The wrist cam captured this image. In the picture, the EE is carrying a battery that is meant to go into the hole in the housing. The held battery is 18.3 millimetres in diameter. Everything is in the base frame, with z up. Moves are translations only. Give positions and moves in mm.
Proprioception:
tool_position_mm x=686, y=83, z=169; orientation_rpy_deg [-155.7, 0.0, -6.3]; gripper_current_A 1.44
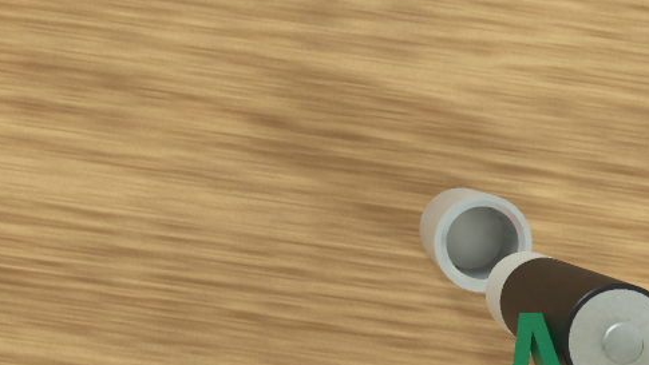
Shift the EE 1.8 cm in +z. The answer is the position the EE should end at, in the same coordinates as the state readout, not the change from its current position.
x=686, y=83, z=187

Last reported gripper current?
1.44 A
